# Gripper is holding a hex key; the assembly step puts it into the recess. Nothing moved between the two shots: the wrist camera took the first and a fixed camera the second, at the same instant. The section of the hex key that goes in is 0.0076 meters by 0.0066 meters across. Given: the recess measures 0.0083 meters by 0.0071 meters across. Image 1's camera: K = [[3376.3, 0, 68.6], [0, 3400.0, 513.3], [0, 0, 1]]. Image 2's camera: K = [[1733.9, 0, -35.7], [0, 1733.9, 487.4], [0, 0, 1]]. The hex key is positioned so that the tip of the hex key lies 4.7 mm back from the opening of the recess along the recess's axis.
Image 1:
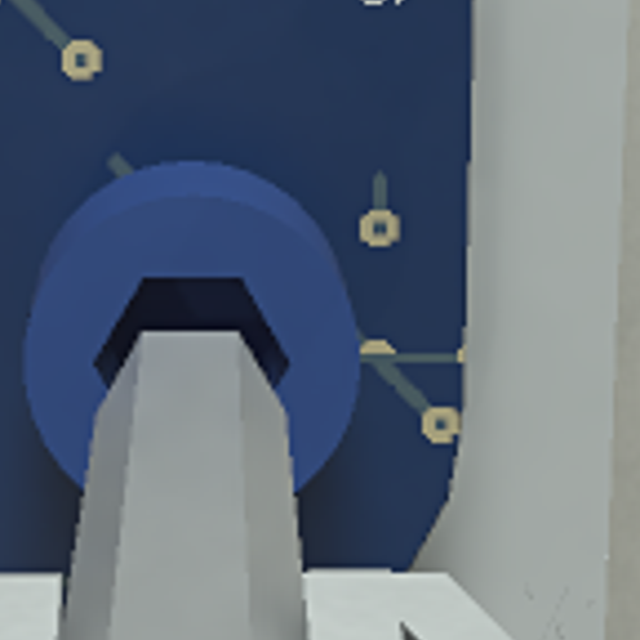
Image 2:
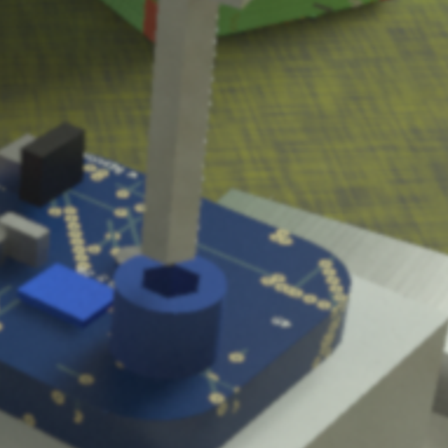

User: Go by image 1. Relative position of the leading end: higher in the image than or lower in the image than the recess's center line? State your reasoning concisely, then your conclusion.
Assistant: Leading end at (190, 409), recess at (191, 363)
Gap along the axis ≈ 4.7 mm
Pushed straight in, it lands at (189, 386)
Its miss has a component of 22.4 px toward the bottom of the picture
Scale that way ≈ 23.7 px/mm
Offset = 22.4 / 23.7 = 0.9 mm
Answer: lower
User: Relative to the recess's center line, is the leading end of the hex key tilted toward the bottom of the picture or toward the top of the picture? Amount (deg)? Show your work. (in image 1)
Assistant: Leading end at (190, 409)
30 mm back along its center line: (185, 599)
If it were straight, that would be at (199, 609)
The difference has a component of 10.1 px toward the top of the picture
At about 30.62 px/mm, that's 10.1 / 30.62 = 0.3 mm
Its back end leans asin(0.3 / 30) = 1° that way, so its leading end points toward the bottom of the picture
Answer: down, 1 deg
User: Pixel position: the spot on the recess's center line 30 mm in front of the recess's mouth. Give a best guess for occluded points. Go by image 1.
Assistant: (199, 543)
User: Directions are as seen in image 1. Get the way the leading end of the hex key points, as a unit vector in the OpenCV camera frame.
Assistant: [0.04, -0.23, 0.97]
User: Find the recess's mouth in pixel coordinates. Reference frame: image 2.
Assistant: (170, 280)
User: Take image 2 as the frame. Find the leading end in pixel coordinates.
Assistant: (168, 251)
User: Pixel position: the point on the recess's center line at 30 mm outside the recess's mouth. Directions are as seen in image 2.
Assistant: (190, 58)
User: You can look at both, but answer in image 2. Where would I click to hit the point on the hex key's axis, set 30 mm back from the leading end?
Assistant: (187, 19)
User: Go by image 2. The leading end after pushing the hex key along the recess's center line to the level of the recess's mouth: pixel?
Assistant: (165, 283)
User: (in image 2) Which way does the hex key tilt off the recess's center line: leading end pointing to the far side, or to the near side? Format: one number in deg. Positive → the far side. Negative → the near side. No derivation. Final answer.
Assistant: -1
